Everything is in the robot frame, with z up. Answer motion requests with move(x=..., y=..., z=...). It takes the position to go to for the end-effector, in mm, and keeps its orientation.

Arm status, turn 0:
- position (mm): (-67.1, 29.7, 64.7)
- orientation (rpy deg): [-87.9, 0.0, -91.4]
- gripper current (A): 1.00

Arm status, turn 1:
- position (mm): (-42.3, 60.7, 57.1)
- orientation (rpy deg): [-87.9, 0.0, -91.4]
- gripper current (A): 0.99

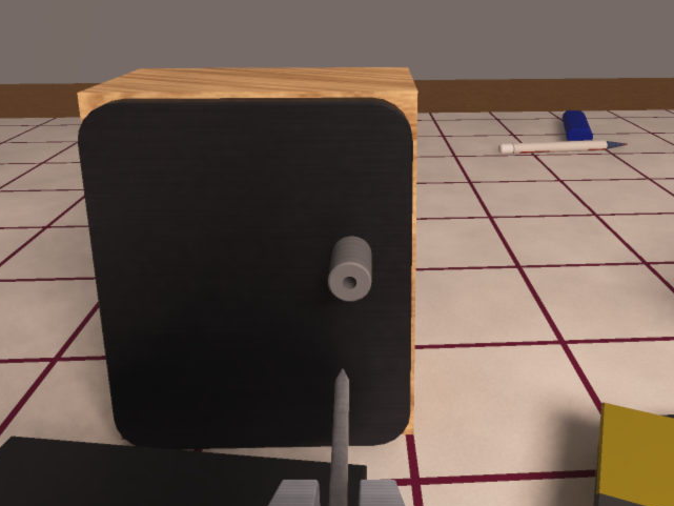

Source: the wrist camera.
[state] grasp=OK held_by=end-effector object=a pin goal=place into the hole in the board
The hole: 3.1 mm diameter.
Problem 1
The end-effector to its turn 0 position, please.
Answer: move(x=-67.1, y=29.7, z=64.7)

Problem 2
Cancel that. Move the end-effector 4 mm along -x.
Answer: move(x=-46.3, y=60.7, z=57.1)

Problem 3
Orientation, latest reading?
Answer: [-87.9, 0.0, -91.4]
